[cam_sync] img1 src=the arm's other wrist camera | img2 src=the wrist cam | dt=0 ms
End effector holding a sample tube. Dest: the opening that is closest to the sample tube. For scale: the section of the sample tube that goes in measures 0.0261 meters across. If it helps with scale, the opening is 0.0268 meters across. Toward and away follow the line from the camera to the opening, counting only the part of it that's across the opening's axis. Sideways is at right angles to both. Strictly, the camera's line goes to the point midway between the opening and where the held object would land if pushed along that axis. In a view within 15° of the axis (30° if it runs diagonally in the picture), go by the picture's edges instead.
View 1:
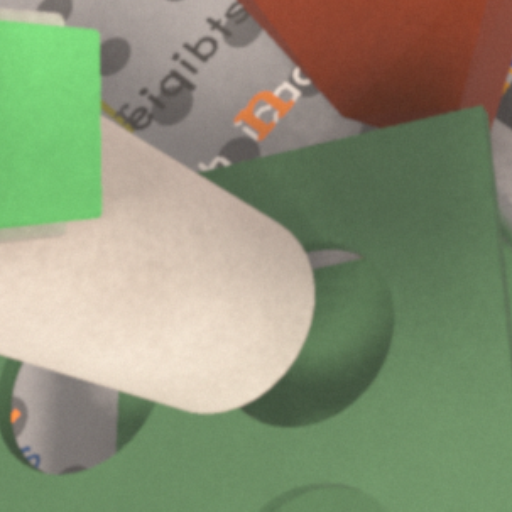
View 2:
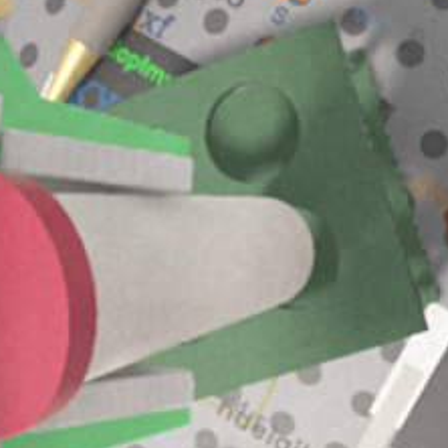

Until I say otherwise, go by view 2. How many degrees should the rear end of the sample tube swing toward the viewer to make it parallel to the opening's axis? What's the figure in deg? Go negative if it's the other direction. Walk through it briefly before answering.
If it were straight, the sample tube would be seen about 18° from end-on
It's seen about 21° from end-on
Its rear end leans 21 - 18 = 3° away from the viewer, so its tip points toward the viewer
=> +3

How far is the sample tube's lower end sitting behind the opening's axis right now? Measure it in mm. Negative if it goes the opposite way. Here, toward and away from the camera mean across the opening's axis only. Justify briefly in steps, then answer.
View 2: tip at (264,252), opening at (289,258)
View 1: tip at (226,312), opening at (304,331)
Let g be the gap along the axis, d the offset away from view 2's camera, and s the offset downward in view 2
s ≈ -4.0 mm
In view 2 it looks 5.2 mm out along the axis: 0.29 g + 0.96 d + 0.03 s = 5.2
In view 1 it looks 9.6 mm out along the axis: 0.5 g - 0.62 d - 0.61 s = 9.6
Solving: g = 15.4 mm, d = 0.9 mm
=> +0.9

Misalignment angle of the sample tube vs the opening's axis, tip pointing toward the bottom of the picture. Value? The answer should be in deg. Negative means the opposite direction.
+4

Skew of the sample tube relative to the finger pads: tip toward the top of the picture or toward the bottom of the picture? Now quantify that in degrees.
Up, 6 degrees
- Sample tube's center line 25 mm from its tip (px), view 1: (108,259)
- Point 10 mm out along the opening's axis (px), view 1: (272,310)
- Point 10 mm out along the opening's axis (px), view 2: (279,263)
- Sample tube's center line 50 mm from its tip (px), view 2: (166,269)
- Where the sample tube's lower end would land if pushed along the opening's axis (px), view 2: (281,245)
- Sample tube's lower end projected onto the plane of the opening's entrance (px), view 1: (278,345)

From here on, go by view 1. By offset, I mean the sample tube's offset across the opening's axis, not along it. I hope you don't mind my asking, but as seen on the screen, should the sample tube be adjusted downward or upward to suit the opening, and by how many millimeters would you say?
Upward, 3.5 mm

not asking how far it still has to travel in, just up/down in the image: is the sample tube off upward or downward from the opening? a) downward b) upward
a
